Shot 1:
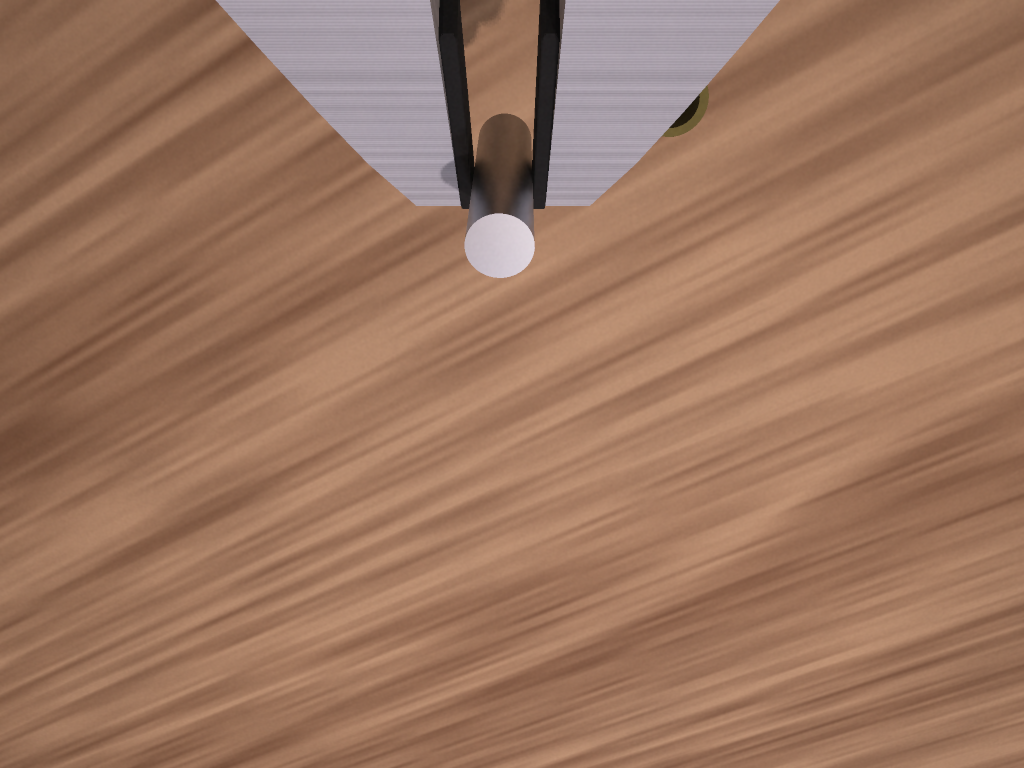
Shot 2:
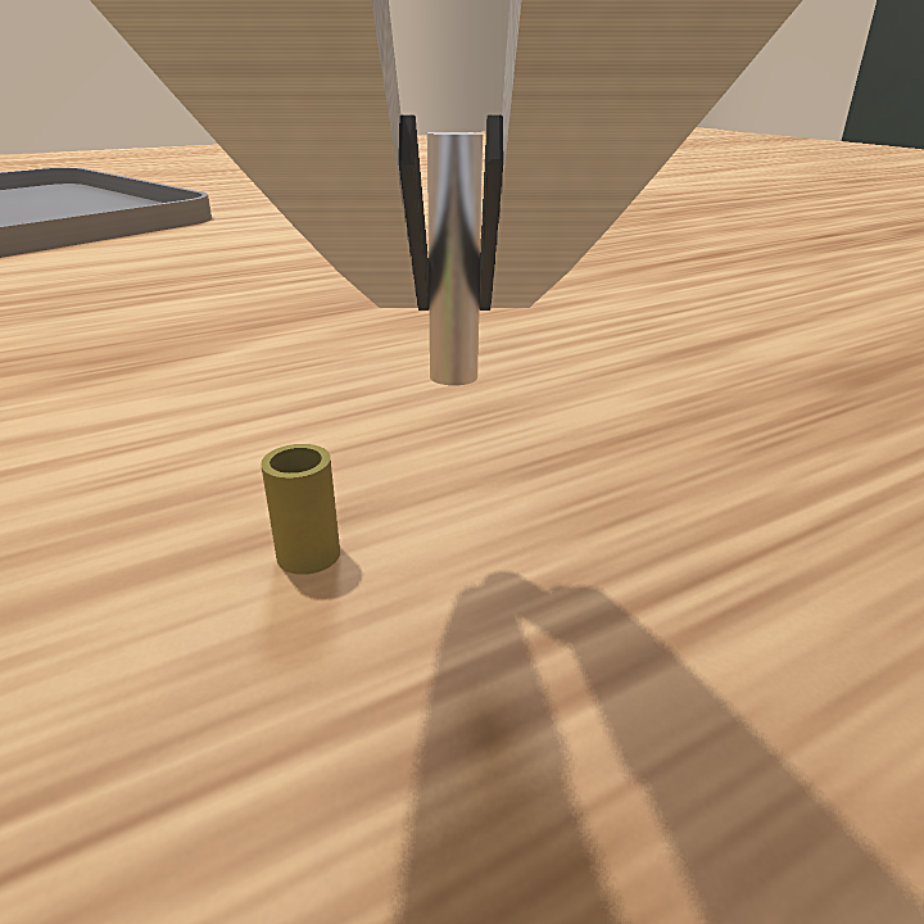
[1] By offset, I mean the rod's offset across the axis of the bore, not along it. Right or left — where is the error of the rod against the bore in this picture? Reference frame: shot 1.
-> Left

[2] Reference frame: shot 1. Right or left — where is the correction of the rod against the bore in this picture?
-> Right

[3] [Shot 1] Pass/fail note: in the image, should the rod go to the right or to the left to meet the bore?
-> To the right

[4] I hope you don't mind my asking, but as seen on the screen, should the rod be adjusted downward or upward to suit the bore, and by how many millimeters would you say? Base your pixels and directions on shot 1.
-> Upward, 2.1 mm

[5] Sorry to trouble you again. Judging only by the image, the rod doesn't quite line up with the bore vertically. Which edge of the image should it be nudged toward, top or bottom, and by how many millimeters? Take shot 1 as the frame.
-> Top, 2.1 mm

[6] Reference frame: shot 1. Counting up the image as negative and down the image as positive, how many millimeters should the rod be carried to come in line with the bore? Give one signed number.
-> -2.1 mm

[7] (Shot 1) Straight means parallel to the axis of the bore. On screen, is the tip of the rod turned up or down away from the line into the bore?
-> up

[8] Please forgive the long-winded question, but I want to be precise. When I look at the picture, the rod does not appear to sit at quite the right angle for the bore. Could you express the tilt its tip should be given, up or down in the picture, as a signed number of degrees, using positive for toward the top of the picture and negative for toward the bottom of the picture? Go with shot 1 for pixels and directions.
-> -3.3°

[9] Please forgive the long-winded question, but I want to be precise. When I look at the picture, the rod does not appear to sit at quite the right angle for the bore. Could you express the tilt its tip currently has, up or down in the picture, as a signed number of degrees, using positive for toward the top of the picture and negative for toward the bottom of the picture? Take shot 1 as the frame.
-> +3.3°
